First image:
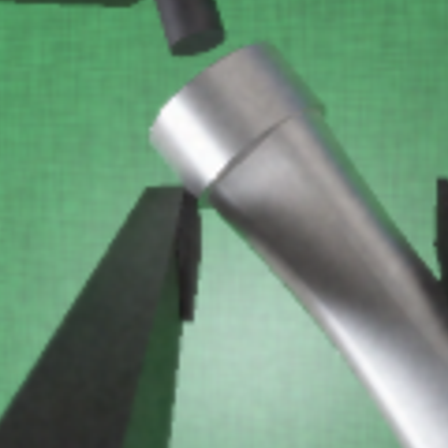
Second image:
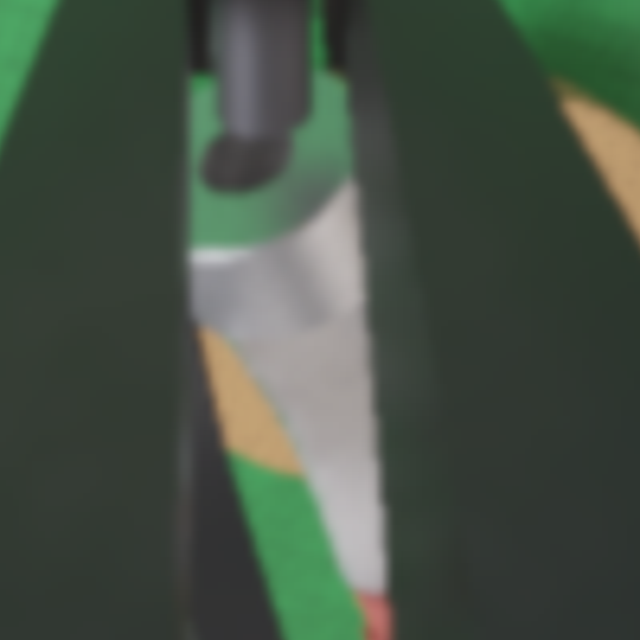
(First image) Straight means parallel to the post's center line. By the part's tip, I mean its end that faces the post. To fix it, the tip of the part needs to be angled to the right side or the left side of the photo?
It needs to be angled to the right side.
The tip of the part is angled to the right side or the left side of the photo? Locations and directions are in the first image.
It is angled to the left side.
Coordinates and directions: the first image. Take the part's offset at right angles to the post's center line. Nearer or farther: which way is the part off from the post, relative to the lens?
Farther
